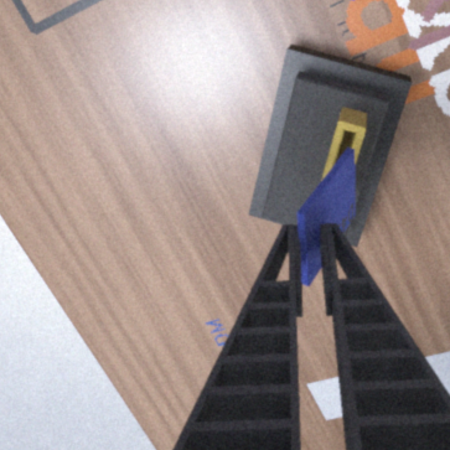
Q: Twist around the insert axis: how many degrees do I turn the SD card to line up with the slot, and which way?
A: 13.7°, clockwise
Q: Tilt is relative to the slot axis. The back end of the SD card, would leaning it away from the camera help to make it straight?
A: No
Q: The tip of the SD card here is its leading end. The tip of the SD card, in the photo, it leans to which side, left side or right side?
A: right
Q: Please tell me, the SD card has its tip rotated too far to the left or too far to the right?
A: Too far to the right.
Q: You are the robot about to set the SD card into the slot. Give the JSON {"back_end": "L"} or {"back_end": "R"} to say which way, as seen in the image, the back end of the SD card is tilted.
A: {"back_end": "L"}
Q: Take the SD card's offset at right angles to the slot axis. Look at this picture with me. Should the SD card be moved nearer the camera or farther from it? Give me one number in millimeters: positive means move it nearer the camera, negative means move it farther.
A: +2 mm
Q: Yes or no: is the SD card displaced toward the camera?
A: No
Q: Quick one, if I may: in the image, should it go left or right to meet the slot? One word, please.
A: left
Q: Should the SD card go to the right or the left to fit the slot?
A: It should go to the left.
